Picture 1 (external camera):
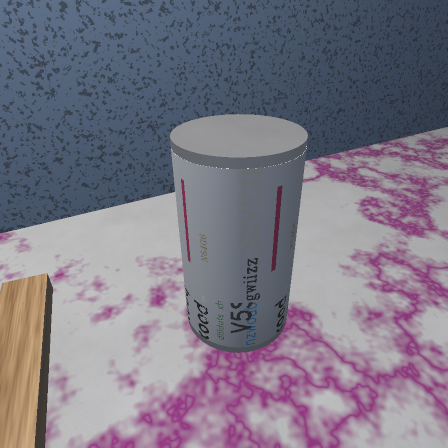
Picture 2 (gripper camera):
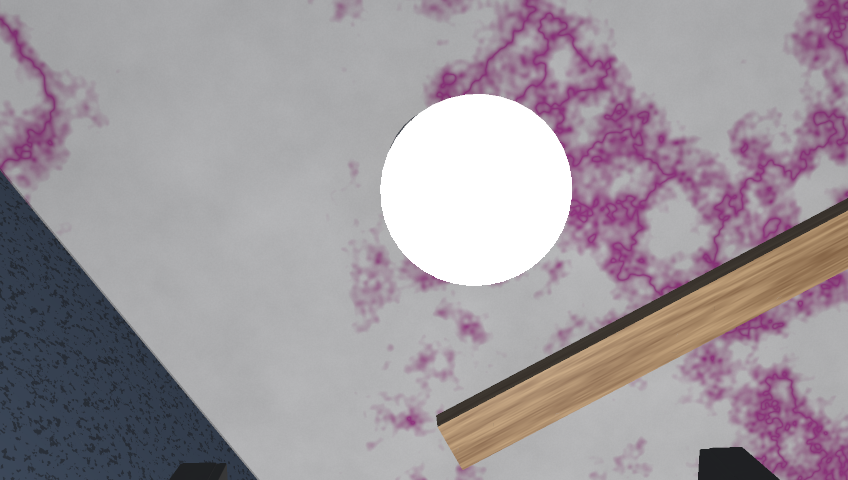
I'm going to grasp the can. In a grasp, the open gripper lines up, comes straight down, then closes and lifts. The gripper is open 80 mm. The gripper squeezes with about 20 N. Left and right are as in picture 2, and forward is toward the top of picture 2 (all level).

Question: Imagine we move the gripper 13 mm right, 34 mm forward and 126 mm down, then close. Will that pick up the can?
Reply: Yes.

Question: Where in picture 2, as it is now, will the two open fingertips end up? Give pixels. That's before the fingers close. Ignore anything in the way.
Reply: (353, 200) and (582, 197)

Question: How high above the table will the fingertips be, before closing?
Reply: 119 mm
